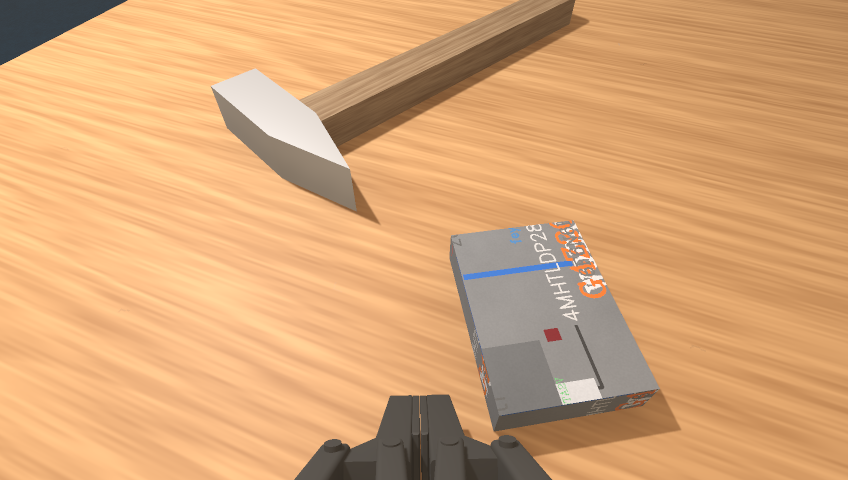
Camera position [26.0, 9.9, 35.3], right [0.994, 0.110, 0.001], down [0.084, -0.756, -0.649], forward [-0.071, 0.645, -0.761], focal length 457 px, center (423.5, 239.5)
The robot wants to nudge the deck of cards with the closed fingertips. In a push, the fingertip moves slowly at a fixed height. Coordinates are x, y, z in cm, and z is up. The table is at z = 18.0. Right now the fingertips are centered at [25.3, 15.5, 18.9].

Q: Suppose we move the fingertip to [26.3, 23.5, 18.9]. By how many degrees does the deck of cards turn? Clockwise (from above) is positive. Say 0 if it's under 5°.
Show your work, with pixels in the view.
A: The push goes from [420, 418] to [461, 249].
In the view, it goes mostly up.
The center of mass is at [538, 313].
The push's line passes left of the center of mass.
Pushing up, left of the center of mass, turns it clockwise.
Answer: 16

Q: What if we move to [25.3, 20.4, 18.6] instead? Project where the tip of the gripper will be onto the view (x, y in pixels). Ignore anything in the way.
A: [433, 306]

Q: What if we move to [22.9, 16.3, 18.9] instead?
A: [357, 390]
